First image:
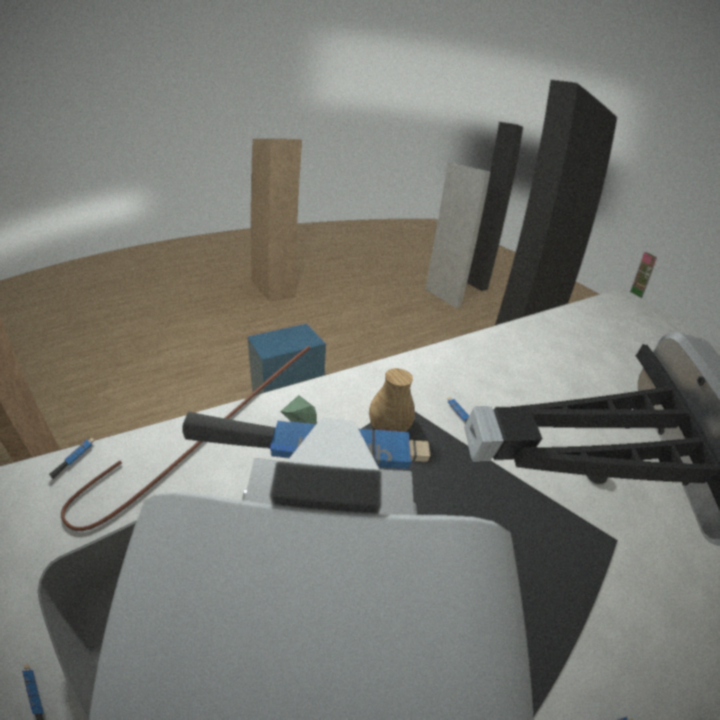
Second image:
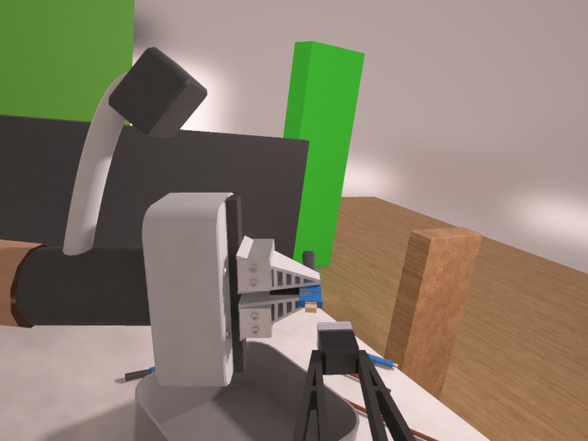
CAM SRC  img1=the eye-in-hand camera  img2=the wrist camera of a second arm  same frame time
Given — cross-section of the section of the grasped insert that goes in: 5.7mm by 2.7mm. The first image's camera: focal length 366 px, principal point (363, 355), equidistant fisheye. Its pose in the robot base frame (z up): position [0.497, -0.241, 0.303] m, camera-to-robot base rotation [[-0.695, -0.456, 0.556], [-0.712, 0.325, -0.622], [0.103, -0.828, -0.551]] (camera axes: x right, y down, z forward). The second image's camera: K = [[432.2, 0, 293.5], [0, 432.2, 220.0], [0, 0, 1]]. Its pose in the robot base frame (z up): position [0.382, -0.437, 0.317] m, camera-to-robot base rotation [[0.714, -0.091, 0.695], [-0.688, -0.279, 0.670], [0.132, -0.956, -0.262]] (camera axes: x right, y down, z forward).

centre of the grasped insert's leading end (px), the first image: (427, 451)
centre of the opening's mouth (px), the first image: (472, 433)
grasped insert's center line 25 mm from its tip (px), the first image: (346, 445)
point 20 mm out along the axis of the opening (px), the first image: (416, 433)
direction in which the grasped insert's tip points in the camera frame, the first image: [0.99, 0.10, 0.05]
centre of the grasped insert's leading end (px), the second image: (311, 310)
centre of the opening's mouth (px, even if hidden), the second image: (333, 333)
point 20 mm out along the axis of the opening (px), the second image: (328, 312)
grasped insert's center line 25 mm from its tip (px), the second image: (310, 288)
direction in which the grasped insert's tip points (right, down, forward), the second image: [-0.02, 0.27, -0.96]
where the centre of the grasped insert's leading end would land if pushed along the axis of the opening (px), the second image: (314, 328)
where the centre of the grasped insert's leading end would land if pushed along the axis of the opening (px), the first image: (481, 450)

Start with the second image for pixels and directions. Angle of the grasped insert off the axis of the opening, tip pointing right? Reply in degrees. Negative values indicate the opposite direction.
-3

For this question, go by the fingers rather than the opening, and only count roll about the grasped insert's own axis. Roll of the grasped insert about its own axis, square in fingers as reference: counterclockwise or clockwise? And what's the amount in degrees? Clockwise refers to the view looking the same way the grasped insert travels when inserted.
4° counterclockwise

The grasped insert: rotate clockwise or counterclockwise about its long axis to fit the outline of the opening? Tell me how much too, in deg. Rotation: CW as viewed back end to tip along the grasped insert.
4° clockwise

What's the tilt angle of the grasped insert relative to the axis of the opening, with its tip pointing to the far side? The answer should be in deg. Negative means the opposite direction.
0

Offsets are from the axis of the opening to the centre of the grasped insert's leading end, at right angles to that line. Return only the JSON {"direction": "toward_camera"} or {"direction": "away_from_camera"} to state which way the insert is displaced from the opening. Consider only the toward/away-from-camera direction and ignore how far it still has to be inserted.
{"direction": "toward_camera"}

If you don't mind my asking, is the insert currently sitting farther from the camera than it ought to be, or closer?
closer
